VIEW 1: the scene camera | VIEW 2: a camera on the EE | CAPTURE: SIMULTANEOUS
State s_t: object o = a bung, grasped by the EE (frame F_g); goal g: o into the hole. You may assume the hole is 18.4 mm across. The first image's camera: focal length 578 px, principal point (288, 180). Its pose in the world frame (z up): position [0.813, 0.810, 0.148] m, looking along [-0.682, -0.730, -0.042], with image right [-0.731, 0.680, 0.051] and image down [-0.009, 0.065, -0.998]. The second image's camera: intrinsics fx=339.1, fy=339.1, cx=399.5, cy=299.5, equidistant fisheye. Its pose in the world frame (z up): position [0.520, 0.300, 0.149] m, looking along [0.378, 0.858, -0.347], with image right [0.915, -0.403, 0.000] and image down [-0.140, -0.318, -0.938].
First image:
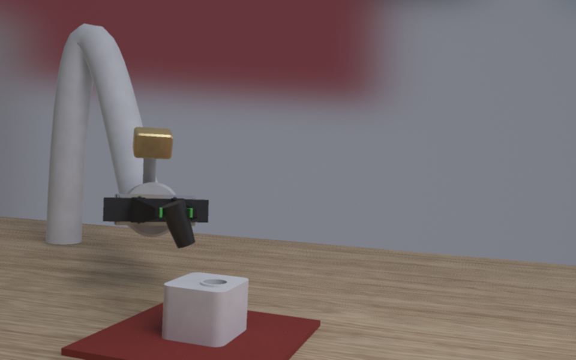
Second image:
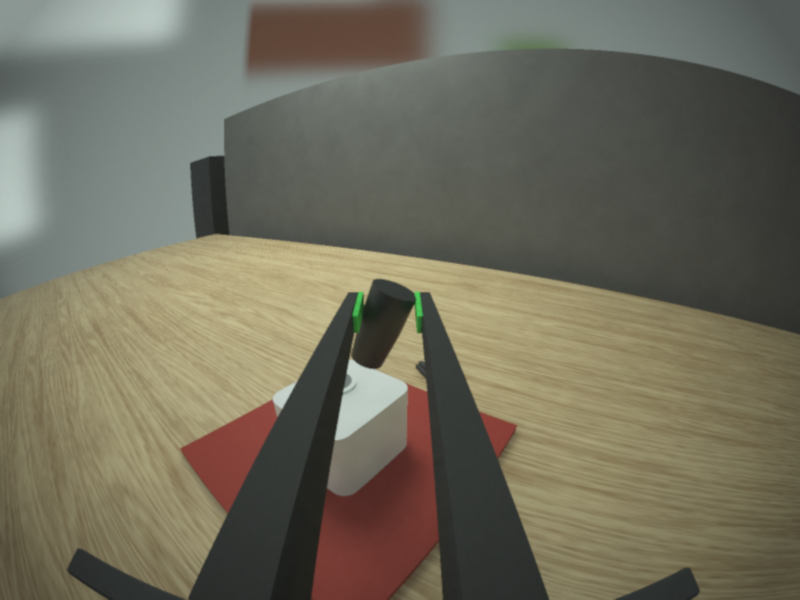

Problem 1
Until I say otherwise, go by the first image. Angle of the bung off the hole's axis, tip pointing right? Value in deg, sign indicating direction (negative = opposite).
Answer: 21
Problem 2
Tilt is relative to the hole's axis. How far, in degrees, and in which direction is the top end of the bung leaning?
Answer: 21° to the left
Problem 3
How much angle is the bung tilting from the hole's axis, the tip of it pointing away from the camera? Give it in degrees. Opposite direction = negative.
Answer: 4
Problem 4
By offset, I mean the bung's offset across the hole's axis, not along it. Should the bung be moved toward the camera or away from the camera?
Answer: toward the camera
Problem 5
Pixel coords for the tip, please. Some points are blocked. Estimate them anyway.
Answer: (186, 244)
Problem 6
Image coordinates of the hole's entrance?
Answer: (215, 281)
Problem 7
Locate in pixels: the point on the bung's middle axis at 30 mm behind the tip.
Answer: (174, 209)
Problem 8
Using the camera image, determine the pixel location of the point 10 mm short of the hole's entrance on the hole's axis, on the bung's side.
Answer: (215, 268)
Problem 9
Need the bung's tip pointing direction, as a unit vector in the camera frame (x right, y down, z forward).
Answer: [0.30, 0.94, 0.15]
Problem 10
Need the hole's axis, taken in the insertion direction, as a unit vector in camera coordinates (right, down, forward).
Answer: [-0.05, 1.00, 0.04]
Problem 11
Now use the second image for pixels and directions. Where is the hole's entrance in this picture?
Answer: (334, 380)
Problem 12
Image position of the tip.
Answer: (366, 358)
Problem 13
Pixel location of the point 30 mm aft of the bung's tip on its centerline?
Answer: (391, 299)
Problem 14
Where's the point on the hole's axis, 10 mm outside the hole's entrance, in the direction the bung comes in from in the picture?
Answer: (333, 364)
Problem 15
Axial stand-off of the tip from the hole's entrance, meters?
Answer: 0.0257 m
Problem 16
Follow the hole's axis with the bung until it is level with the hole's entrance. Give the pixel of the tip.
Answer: (369, 405)
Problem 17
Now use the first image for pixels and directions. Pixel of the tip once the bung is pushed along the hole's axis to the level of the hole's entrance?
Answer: (185, 276)
